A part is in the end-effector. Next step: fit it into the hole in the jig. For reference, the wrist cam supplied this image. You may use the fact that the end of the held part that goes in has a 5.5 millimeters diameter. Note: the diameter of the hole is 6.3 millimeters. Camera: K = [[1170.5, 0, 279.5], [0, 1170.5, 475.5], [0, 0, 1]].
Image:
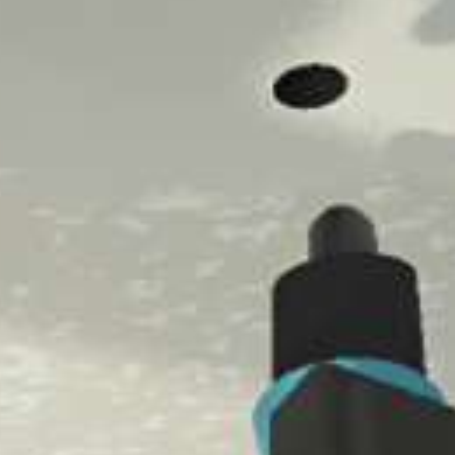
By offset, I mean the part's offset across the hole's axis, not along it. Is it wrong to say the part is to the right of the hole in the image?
No

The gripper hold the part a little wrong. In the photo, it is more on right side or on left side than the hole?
Right side

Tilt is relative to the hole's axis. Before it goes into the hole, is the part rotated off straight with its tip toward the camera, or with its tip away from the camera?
It's rotated with its tip away from the camera.

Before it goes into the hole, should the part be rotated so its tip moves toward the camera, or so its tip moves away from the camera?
It should be rotated so its tip moves toward the camera.

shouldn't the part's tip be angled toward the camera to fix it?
yes

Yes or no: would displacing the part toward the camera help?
Yes

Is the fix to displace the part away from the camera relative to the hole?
No

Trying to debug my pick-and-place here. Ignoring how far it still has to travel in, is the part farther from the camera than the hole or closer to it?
Farther

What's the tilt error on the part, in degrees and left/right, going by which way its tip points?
3° right

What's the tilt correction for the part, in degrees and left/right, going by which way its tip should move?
3° left
